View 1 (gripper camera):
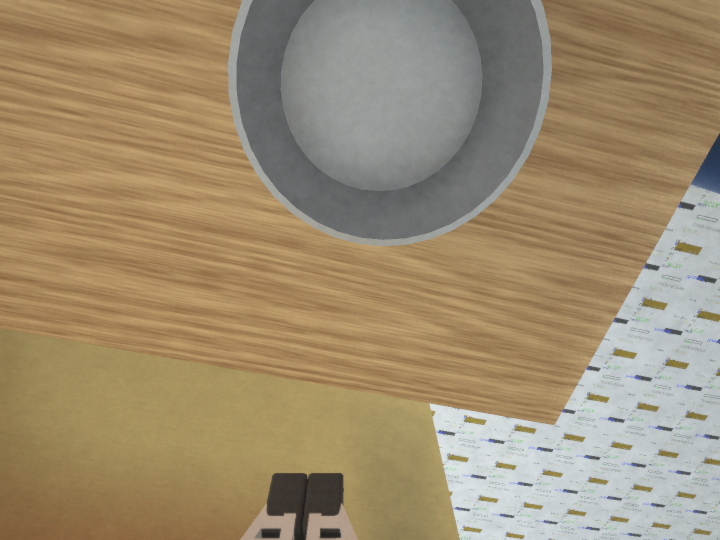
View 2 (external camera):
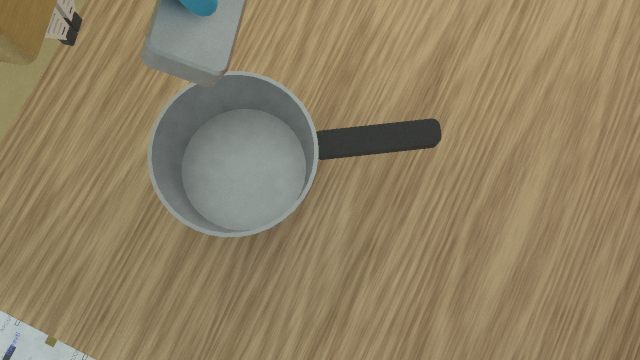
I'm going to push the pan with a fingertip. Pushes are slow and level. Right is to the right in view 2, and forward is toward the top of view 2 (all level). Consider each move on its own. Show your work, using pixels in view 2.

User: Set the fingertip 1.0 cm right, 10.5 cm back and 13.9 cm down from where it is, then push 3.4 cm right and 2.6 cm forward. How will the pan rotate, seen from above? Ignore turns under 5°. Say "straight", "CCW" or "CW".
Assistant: Center of mass: (246, 162)
Path: (148, 225) to (190, 194)
Looking along the push, its line passes 0.1 cm right of the center of mass.
That leaves almost no lever to turn it.
Answer: straight

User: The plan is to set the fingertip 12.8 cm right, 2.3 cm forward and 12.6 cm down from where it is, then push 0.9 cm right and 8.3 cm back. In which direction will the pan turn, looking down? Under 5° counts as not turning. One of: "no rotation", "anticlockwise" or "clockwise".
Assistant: Center of mass: (246, 162)
Path: (291, 74) to (301, 169)
Looking along the push, its line passes 4.8 cm left of the center of mass.
Pushing on the left turns it clockwise.
Answer: clockwise
